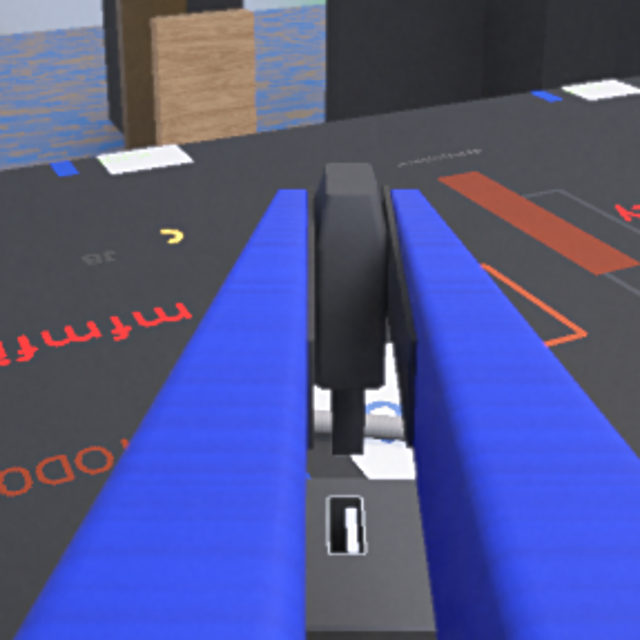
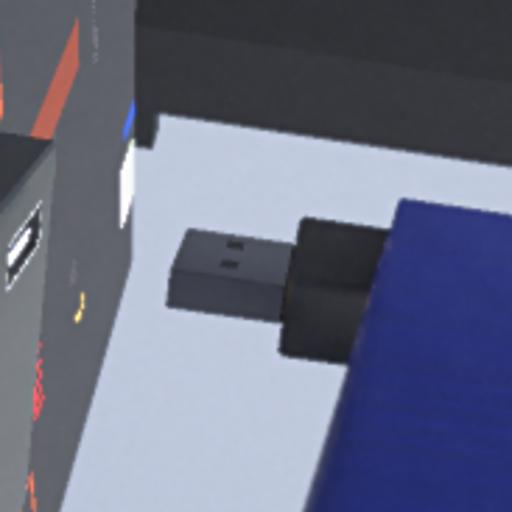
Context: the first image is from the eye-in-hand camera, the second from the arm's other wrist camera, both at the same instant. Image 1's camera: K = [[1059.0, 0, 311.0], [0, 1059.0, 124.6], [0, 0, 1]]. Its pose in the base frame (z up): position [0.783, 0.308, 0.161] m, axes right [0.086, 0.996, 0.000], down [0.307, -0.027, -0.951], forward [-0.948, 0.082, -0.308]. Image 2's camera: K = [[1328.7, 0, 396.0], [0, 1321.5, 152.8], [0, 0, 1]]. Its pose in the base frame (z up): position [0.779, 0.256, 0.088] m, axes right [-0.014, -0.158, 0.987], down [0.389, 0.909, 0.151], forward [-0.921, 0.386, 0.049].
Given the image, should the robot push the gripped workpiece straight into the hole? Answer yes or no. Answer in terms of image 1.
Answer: Yes. It's lined up and straight, so guide it straight in.
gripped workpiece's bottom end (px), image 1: (346, 431)
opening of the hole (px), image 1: (345, 524)
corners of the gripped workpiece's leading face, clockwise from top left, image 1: (330, 407), (360, 407), (364, 456), (331, 457)
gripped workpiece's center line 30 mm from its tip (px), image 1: (349, 237)
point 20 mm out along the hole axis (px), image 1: (347, 406)
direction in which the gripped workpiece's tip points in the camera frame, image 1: [0.00, 0.95, 0.31]
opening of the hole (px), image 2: (24, 243)
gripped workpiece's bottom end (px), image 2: (176, 266)
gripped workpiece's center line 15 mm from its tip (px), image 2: (316, 286)
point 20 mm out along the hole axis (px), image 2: (213, 271)
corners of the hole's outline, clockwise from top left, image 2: (41, 201), (38, 243), (6, 289), (10, 244)
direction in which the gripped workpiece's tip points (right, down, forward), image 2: [-0.99, -0.15, -0.05]
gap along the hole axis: 16.0 mm
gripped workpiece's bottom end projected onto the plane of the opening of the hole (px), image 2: (24, 243)
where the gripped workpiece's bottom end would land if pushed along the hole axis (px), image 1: (345, 525)
